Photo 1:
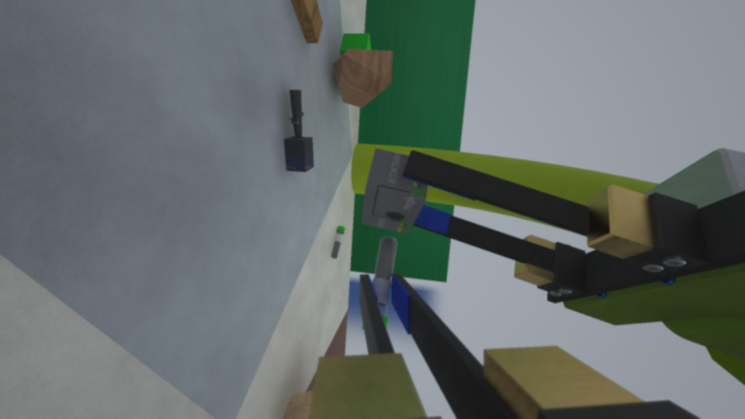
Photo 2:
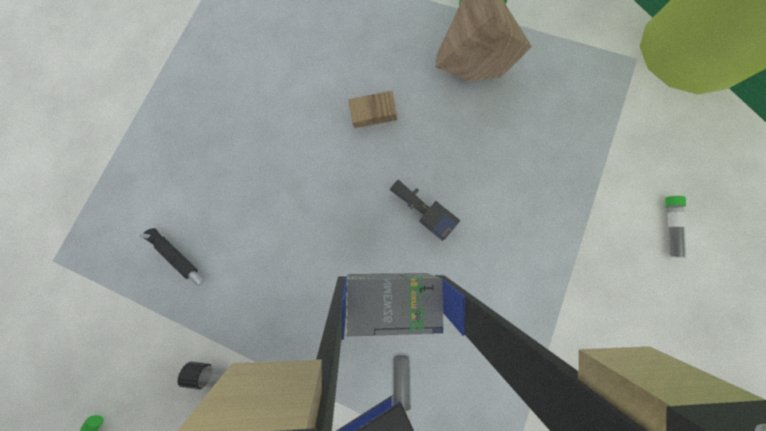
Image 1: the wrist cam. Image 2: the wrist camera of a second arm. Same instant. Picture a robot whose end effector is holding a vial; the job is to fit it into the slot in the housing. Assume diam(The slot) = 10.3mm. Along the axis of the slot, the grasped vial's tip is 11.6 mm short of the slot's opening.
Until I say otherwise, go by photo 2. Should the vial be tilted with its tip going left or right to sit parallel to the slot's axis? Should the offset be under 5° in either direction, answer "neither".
neither
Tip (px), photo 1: (389, 239)
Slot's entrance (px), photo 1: (394, 217)
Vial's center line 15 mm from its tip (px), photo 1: (384, 268)
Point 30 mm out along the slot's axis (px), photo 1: (383, 275)
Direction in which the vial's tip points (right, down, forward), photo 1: [0.18, -0.87, 0.46]
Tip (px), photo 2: (401, 355)
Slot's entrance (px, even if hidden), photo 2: (398, 327)
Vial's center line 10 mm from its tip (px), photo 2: (401, 379)
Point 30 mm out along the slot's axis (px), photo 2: (398, 401)
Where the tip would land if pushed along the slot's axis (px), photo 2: (401, 327)
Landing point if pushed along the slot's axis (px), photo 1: (393, 218)
